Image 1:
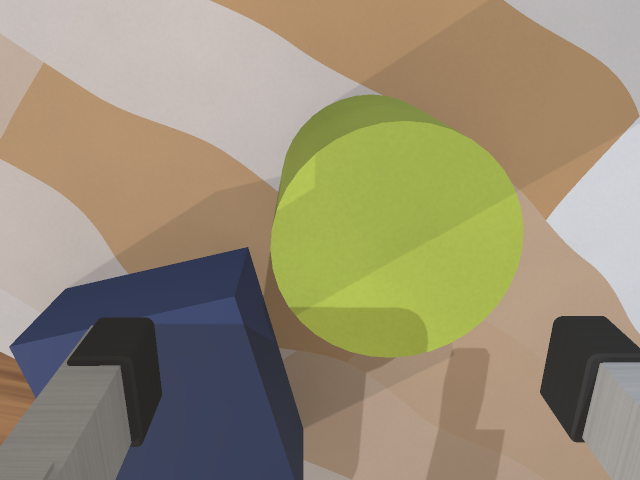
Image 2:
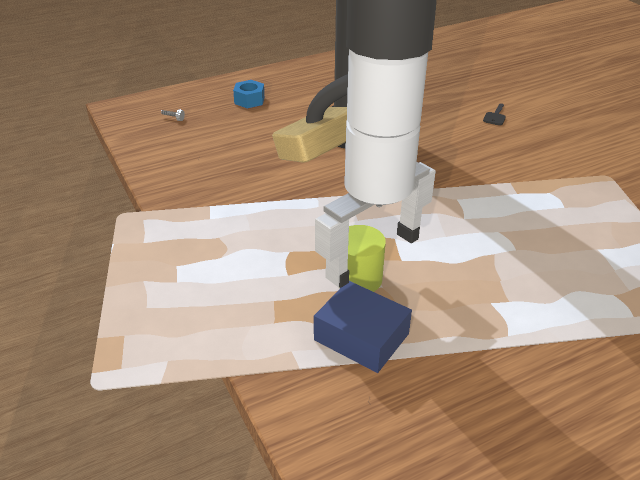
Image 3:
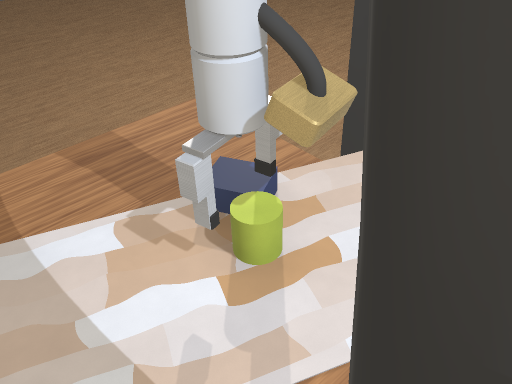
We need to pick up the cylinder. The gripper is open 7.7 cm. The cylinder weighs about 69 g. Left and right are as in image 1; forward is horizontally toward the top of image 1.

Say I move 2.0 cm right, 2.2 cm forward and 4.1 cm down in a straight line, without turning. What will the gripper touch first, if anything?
The block
